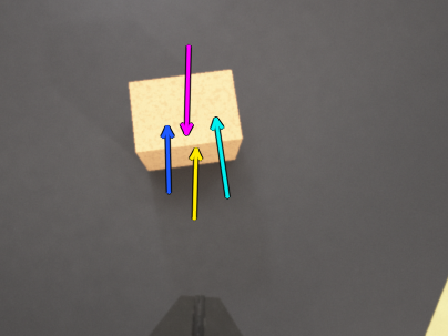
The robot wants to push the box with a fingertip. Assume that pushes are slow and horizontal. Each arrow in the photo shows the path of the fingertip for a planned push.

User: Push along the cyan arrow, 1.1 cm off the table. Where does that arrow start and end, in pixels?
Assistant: From (227, 196) to (215, 119)

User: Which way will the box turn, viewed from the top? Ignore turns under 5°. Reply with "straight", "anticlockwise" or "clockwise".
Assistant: anticlockwise
